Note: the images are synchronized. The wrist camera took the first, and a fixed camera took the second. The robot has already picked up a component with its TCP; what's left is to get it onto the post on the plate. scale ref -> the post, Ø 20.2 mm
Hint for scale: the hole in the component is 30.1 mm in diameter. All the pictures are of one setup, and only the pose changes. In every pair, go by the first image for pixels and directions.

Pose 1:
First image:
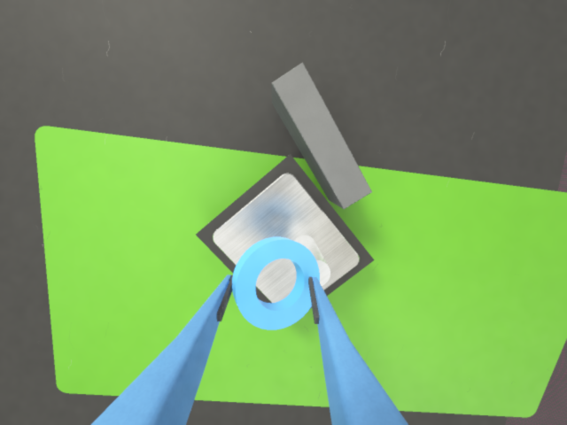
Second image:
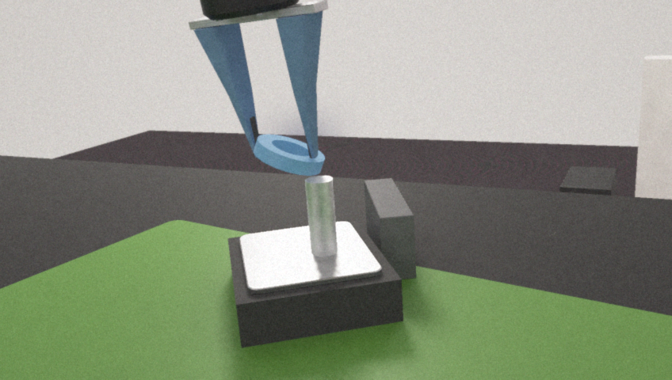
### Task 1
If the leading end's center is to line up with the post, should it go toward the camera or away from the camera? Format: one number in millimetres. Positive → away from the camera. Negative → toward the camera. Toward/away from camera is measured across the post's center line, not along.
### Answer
8.7
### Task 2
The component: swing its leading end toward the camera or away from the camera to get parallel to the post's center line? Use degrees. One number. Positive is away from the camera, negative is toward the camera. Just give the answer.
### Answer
-4
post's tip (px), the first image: (315, 274)
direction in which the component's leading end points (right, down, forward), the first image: [-0.39, -0.05, 0.92]
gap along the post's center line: 11.5 mm

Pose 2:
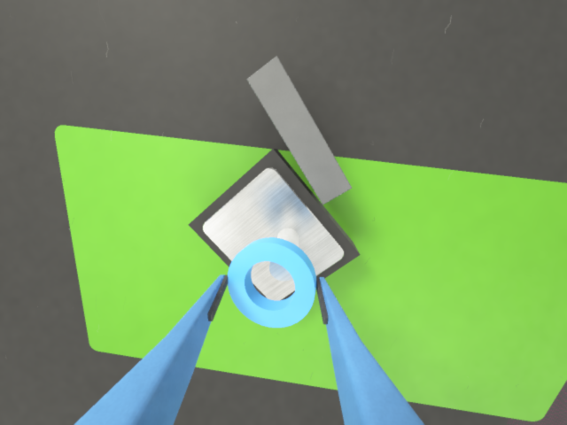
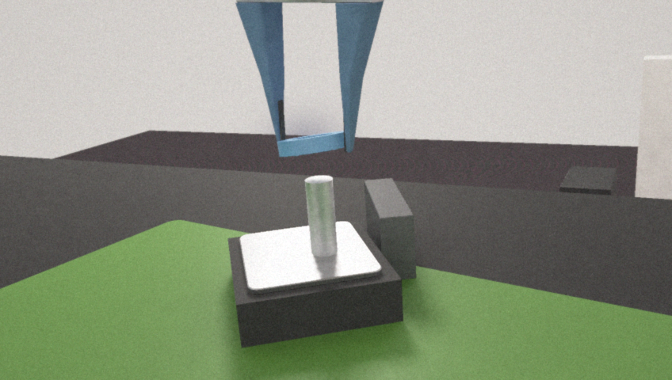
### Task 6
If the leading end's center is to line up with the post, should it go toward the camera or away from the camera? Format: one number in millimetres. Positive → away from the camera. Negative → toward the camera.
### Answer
4.0
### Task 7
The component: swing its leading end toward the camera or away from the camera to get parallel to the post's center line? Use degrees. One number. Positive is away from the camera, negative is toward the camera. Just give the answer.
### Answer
-4
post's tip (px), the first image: (283, 268)
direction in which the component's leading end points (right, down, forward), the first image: [0.23, -0.17, 0.96]
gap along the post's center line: 20.0 mm

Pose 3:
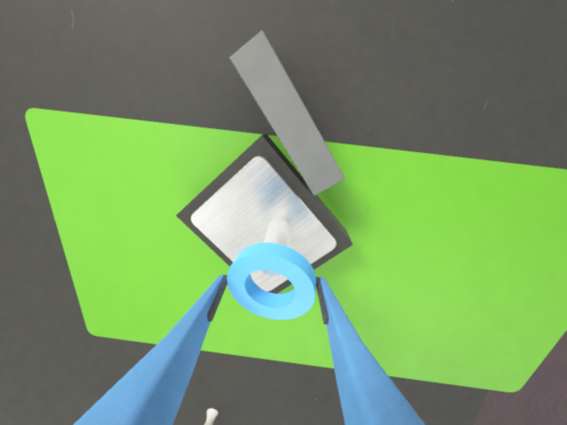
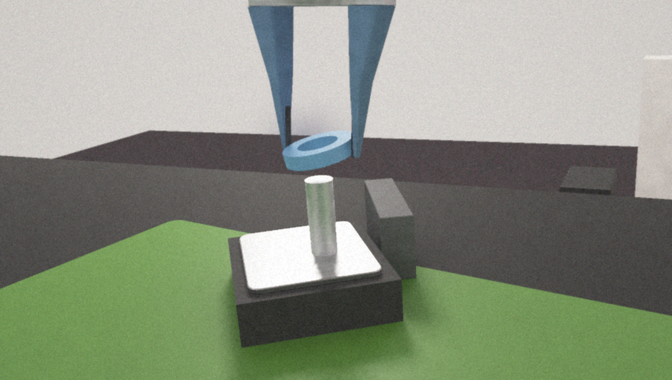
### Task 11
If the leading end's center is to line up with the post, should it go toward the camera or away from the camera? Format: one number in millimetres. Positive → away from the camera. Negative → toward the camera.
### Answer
2.5
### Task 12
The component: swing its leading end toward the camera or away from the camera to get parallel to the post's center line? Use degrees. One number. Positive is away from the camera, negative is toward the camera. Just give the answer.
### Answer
9
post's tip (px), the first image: (272, 264)
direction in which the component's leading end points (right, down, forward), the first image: [0.19, -0.48, 0.86]
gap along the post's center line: 16.3 mm

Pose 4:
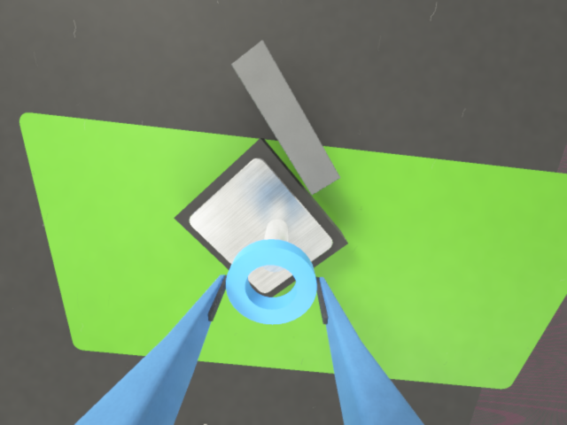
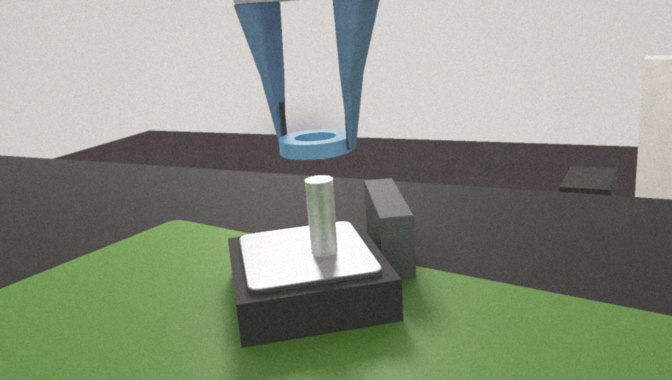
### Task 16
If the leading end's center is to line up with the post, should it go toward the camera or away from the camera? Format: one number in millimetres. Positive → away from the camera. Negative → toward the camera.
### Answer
0.0
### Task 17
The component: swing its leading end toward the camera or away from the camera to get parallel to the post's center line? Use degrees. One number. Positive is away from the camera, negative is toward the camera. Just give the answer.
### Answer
0
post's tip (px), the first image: (274, 259)
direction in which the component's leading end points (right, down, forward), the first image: [0.01, -0.31, 0.95]
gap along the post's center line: 21.0 mm
